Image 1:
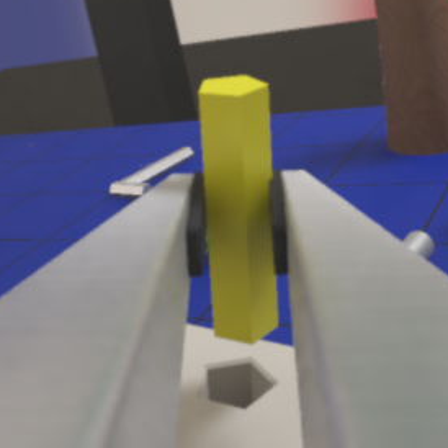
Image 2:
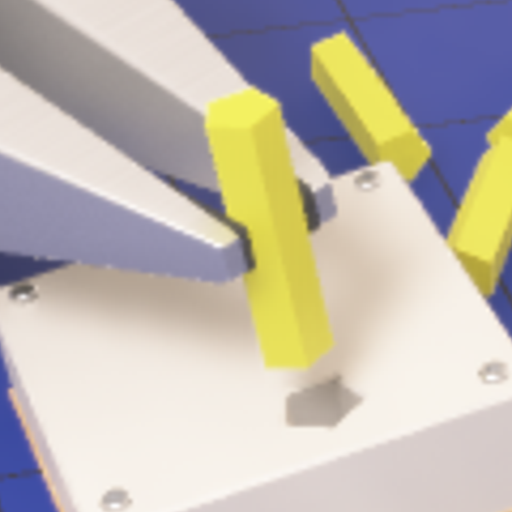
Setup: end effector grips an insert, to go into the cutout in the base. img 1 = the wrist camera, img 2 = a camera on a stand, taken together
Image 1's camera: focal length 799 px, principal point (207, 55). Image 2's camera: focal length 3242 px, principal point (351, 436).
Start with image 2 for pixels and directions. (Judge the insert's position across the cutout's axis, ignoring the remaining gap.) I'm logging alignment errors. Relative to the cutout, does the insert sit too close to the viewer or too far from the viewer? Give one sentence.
It sits too close to the viewer.
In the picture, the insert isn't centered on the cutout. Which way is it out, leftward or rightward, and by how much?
Leftward, 1.6 mm
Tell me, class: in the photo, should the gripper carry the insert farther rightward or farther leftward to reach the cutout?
It should carry it farther rightward.
